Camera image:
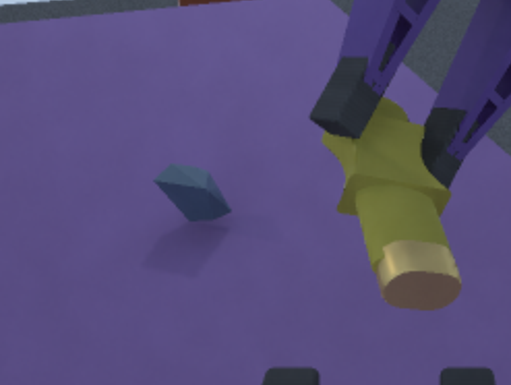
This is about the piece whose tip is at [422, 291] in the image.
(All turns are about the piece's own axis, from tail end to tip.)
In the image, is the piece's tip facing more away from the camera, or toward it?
Toward

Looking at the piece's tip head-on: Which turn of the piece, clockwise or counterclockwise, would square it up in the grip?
Clockwise
